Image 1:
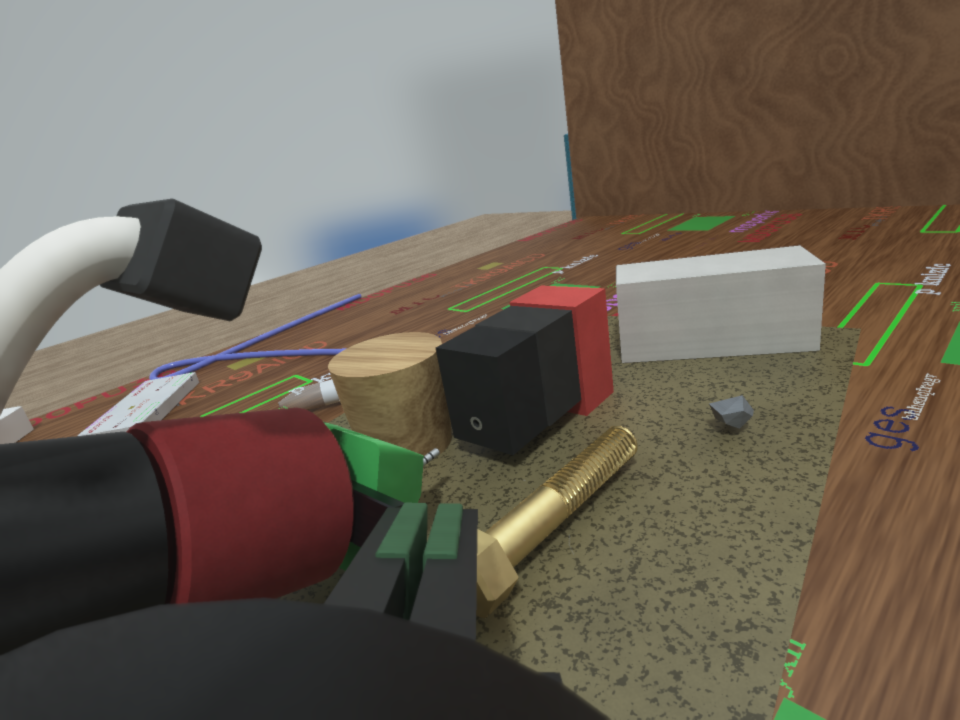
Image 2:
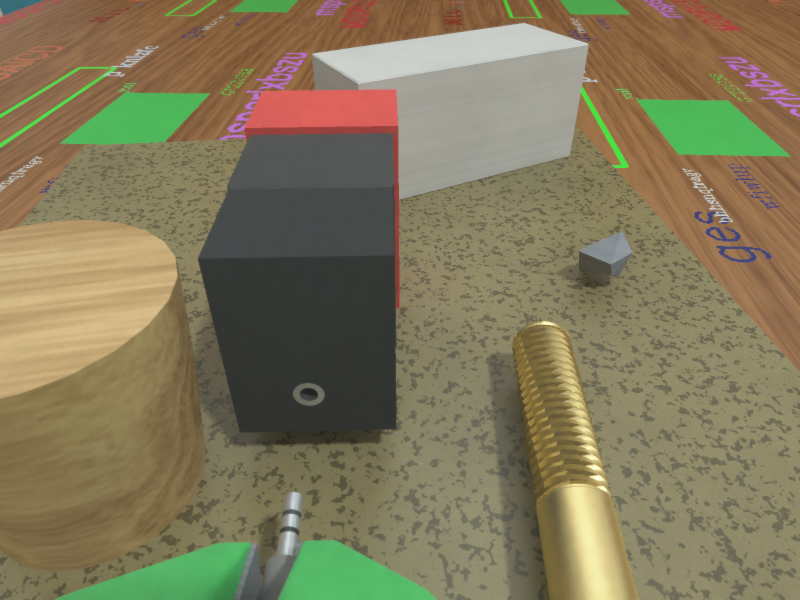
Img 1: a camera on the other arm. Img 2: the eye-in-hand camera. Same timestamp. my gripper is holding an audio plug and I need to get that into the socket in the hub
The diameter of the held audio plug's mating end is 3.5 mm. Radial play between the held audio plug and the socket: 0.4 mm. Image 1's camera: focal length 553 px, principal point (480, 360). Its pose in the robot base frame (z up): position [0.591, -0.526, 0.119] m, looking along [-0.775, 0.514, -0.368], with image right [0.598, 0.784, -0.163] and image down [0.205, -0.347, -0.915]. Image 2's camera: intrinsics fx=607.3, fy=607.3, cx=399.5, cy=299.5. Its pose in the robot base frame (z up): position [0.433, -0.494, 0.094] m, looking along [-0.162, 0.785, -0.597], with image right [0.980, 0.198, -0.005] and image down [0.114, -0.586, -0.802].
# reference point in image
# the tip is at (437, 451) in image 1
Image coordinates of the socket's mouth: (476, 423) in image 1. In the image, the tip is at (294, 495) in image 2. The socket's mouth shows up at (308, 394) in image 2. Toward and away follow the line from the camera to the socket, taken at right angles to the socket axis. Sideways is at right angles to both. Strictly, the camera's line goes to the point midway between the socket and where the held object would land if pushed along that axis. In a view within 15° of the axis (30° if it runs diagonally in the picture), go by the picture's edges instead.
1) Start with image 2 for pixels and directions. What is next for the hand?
It's lined up and straight, so guide it straight in.
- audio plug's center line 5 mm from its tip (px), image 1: (429, 456)
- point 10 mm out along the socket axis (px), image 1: (462, 433)
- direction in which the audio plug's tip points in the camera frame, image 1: [0.63, -0.38, 0.67]
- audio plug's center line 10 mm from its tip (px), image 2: (287, 543)
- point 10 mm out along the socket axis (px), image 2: (304, 428)
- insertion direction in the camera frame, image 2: [-0.02, -0.60, 0.80]
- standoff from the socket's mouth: 26.7 mm
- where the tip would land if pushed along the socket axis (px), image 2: (308, 394)
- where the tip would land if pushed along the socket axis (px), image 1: (476, 423)
